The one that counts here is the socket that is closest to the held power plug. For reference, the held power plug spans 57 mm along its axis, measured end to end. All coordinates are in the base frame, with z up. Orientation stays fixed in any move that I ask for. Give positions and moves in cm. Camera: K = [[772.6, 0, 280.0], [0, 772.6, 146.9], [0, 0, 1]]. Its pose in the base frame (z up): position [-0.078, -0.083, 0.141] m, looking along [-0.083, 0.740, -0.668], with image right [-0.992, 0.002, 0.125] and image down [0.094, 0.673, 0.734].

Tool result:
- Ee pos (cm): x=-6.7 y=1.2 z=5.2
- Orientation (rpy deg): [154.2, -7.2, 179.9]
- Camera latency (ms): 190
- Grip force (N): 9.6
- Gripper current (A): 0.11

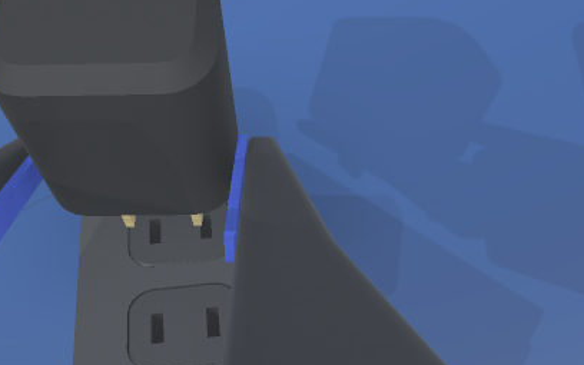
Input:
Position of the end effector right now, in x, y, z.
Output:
x=-6.7 y=1.2 z=5.2

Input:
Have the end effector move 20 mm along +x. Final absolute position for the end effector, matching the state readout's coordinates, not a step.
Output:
x=-4.7 y=1.2 z=5.2

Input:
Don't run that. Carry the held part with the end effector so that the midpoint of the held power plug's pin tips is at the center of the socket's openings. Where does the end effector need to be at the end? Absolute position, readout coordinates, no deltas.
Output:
x=-6.7 y=5.3 z=5.3
